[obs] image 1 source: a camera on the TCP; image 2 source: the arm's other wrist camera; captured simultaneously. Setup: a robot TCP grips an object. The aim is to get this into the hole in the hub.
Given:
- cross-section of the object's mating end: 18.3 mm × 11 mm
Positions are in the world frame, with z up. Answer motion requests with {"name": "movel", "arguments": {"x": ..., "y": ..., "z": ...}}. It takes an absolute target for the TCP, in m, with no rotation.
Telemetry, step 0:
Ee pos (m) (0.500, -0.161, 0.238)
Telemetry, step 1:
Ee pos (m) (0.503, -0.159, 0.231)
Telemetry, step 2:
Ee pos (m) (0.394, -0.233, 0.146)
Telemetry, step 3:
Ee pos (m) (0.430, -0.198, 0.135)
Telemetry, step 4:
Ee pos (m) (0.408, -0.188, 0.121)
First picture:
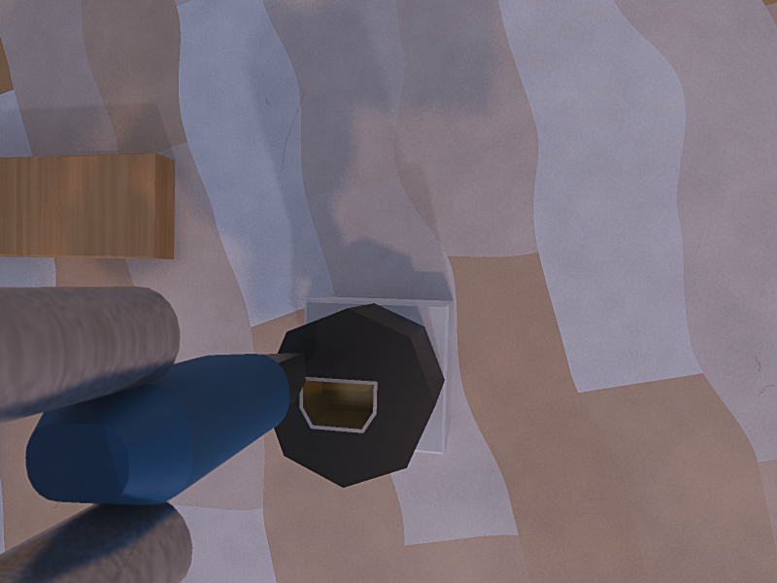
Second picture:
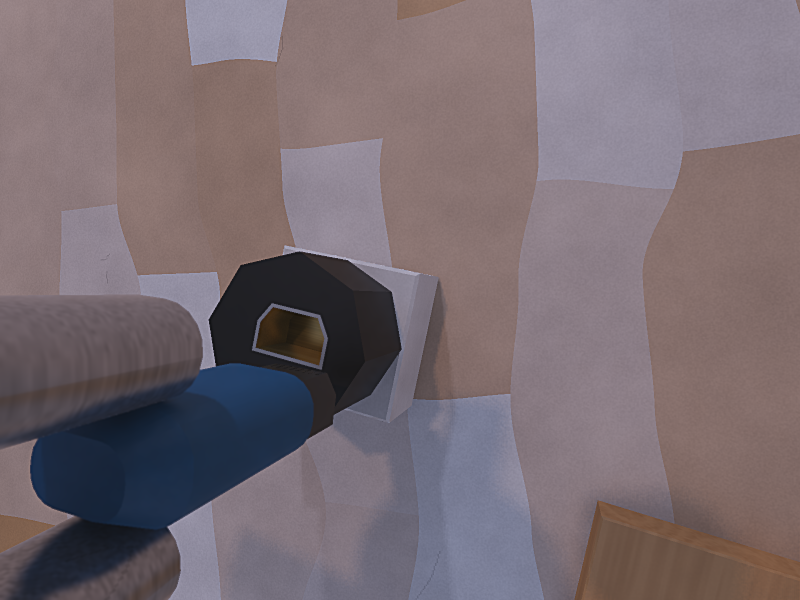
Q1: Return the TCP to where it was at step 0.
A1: {"name": "movel", "arguments": {"x": 0.500, "y": -0.161, "z": 0.238}}
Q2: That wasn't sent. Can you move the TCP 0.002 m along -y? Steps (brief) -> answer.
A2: Now at (0.408, -0.188, 0.121)
Move by (0.000, -0.002, 0.000)
x: 0.408 + 0.000 = 0.408
y: -0.188 - 0.002 = -0.190
z: 0.121 + 0.000 = 0.121
Final answer: {"name": "movel", "arguments": {"x": 0.408, "y": -0.190, "z": 0.121}}
